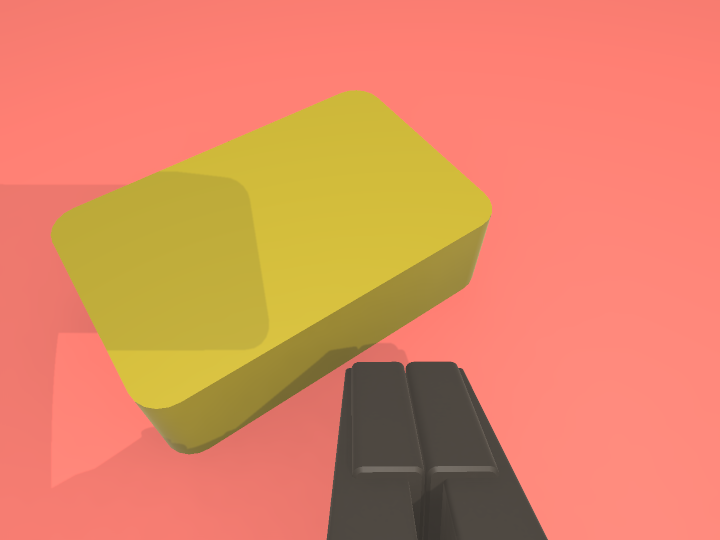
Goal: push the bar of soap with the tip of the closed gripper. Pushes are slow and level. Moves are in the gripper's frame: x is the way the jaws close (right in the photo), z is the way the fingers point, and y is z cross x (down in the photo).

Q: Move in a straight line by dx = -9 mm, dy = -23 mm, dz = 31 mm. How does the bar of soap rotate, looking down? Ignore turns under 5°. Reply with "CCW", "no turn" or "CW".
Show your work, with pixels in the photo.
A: The push goes from [403, 417] to [353, 253].
In the photo, it goes mostly up.
The center of mass is at [282, 251].
The push's line passes right of the center of mass.
Pushing up, right of the center of mass, turns it counterclockwise.
Answer: CCW
